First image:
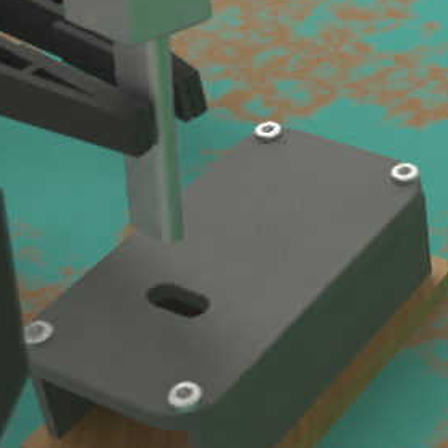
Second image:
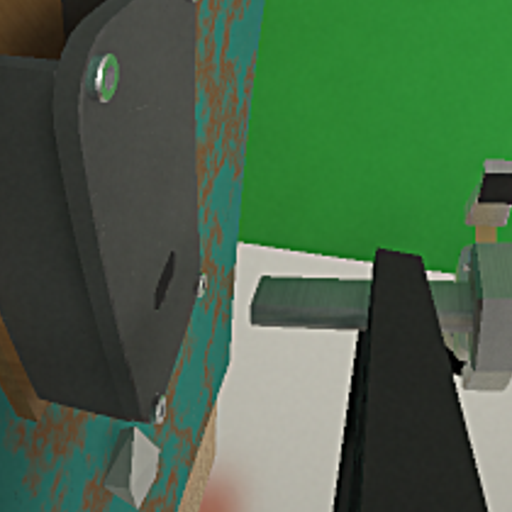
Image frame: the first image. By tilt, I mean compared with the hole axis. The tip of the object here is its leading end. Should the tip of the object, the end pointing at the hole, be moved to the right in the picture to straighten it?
Yes
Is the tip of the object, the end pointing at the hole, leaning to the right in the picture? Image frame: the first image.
No
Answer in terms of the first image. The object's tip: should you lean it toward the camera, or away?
away
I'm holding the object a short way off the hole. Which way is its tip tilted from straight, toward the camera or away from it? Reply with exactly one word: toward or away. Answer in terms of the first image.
toward
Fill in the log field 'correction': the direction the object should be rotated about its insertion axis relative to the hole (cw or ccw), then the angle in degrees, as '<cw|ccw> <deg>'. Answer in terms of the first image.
ccw 9
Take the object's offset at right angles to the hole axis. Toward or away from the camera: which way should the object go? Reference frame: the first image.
Away from the camera
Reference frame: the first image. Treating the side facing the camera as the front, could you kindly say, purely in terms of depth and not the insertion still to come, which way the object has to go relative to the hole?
Toward the back
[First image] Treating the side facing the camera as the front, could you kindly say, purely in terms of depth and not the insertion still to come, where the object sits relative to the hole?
In front of it
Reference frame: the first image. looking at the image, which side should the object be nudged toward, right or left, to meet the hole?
right
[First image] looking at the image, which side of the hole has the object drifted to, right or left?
left
